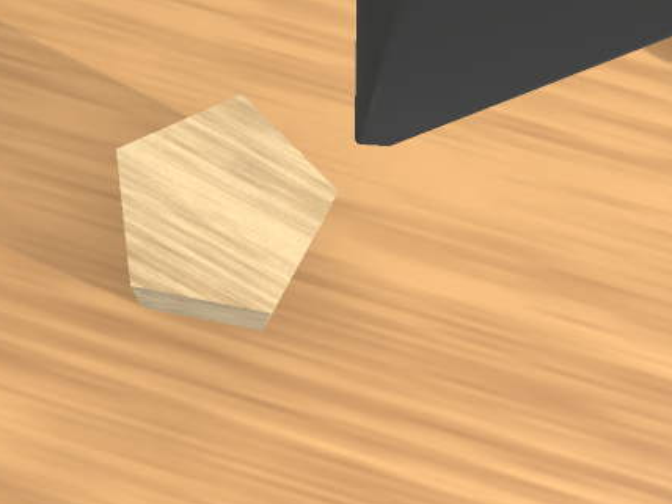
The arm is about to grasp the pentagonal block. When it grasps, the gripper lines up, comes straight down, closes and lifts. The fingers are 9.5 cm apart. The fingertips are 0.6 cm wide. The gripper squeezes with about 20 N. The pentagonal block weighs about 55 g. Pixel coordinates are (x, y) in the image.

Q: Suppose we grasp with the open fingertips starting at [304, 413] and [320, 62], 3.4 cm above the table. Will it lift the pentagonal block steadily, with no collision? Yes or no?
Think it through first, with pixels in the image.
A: Way in: clear.
The fingers overlap it by 0.6 cm from their tips.
They meet a corner or a slope.
That's too steep for friction to hold.
Answer: No
